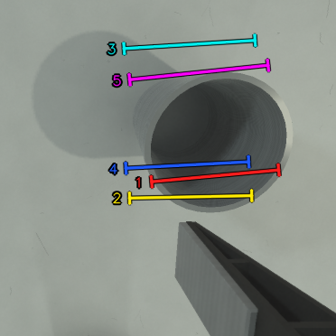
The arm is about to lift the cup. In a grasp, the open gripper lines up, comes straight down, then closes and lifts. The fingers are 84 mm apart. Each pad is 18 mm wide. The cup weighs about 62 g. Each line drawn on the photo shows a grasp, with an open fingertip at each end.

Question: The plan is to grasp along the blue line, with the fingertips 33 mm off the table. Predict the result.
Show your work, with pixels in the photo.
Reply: Open fingertips: (125, 168) and (248, 161)
Way in: clear.
The fingers overlap it by 43 mm from their tips.
Width at the pads: 72 mm
Once gripped, the pads press on it about 15° from head-on.
Weight: about 62 g
Center of mass: (190, 128), 28 mm horizontally from the middle of where it's gripped
The pads can hold that.
Answer: It's held firmly, and lifts cleanly.
